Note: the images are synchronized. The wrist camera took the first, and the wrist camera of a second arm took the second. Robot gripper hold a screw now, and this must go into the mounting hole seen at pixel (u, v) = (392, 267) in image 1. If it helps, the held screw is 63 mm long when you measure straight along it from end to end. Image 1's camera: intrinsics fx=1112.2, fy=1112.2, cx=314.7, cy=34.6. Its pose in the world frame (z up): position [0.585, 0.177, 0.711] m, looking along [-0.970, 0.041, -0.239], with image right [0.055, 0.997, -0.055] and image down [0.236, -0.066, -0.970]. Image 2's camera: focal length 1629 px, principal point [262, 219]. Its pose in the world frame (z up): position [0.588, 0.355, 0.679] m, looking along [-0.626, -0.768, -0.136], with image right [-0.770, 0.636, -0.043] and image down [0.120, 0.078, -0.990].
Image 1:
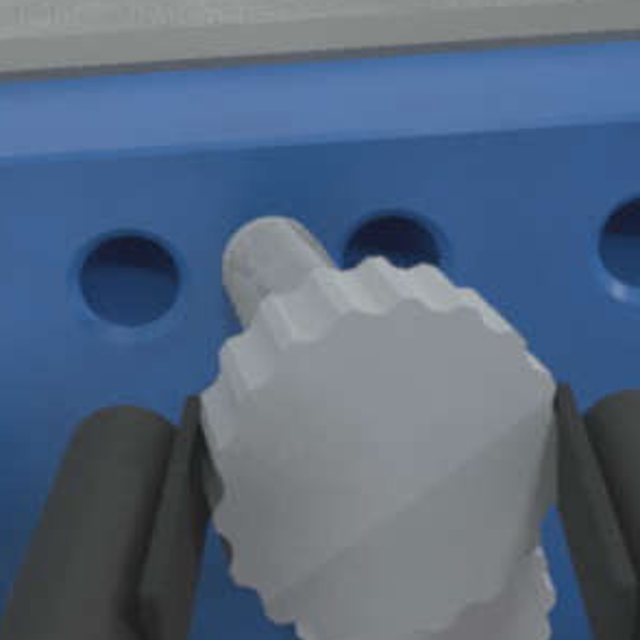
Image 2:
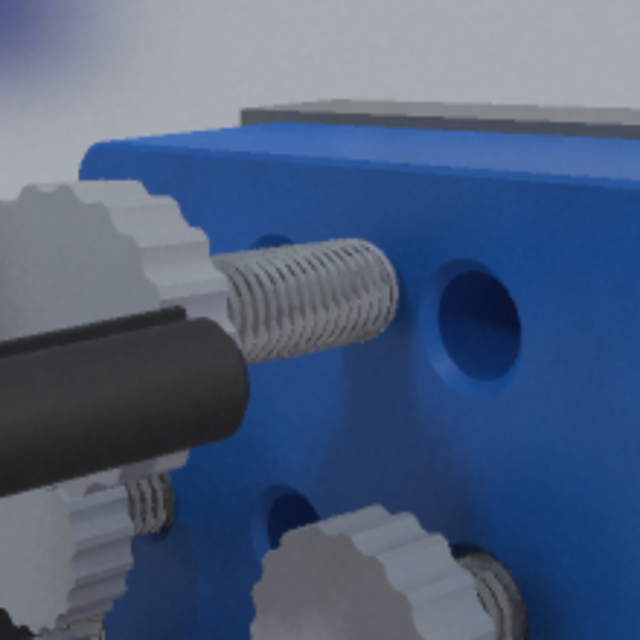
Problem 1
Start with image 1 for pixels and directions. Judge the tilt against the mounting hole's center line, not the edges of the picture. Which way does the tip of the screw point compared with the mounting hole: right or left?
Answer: Left
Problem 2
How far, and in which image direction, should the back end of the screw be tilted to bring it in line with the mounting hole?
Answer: 12° to the left
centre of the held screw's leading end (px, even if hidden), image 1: [270, 262]
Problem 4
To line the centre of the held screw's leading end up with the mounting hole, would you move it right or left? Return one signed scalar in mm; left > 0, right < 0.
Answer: -19.2
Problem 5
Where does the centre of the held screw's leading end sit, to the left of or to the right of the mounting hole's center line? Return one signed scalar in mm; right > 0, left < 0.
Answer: -19.2
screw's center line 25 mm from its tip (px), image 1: [308, 326]
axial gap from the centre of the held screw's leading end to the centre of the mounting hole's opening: 3.4 mm
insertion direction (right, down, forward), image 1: [-0.06, -0.24, 0.97]
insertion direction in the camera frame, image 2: [0.77, -0.12, 0.63]
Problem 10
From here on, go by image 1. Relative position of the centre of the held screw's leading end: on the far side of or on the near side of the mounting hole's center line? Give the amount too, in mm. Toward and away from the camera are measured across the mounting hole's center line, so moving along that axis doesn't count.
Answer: 5.8 mm to the near side
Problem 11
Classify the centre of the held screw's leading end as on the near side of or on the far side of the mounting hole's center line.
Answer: near side
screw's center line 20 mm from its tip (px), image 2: [275, 303]
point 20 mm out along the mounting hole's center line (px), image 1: [409, 327]
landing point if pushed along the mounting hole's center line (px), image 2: [374, 286]
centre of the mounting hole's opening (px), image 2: [469, 328]
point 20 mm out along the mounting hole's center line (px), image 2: [367, 351]
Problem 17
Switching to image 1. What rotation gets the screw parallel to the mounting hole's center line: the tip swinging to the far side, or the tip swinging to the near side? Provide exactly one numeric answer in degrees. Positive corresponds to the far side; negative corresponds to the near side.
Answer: -3
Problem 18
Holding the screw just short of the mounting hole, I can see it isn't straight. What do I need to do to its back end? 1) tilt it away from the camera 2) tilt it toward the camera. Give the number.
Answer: 1
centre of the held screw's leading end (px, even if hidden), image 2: [358, 289]
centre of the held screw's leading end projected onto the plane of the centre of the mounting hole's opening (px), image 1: [269, 253]
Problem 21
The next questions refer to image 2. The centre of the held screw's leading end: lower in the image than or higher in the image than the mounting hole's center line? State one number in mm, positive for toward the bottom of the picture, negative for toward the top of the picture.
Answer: -9.0
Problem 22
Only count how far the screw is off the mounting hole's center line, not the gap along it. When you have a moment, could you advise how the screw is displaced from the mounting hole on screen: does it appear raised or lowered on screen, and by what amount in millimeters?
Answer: Raised, 9.0 mm
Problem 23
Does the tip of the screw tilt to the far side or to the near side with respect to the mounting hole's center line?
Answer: far side
